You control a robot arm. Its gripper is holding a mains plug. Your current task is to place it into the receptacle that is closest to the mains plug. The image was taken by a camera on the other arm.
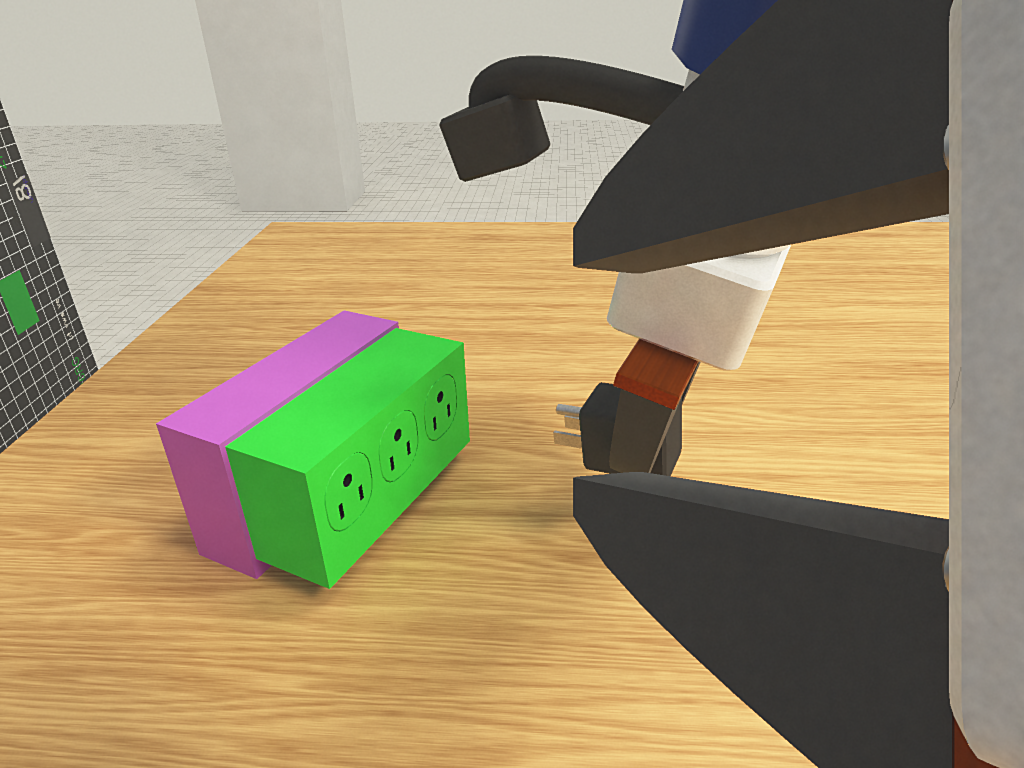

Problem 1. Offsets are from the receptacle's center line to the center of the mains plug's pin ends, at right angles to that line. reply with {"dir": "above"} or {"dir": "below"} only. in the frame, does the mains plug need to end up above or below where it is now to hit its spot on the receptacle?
{"dir": "below"}

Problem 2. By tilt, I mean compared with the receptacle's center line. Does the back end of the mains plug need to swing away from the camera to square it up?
Yes

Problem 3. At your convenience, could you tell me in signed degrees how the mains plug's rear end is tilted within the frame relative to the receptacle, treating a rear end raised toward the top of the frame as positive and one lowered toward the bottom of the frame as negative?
+4°

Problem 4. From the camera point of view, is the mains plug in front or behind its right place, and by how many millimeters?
Behind, 4 mm
